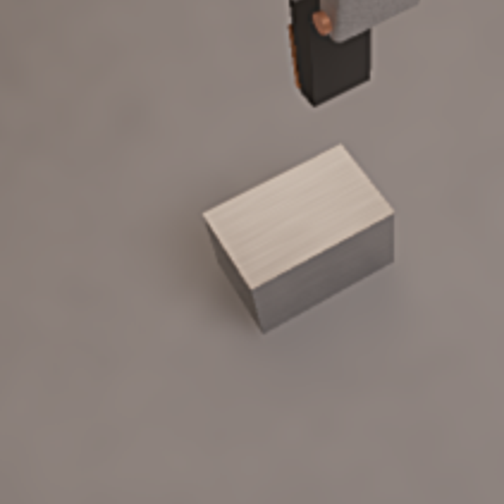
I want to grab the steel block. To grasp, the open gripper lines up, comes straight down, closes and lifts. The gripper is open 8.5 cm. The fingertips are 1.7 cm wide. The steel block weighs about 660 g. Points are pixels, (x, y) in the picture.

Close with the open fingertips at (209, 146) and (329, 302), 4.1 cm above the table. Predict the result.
The fingers miss it, and close on air.
